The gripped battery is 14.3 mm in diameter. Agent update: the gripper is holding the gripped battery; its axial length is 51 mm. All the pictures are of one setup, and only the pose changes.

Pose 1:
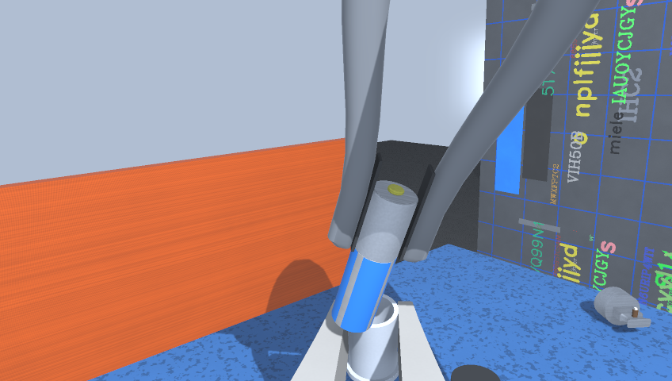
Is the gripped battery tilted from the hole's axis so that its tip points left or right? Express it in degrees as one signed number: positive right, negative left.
-16
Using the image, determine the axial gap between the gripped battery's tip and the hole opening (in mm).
9.6 mm

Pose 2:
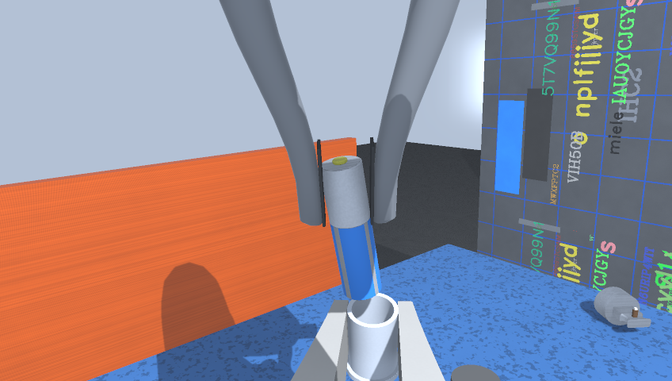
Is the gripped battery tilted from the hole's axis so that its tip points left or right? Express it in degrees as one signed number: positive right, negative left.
8
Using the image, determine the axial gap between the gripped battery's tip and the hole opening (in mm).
9.5 mm
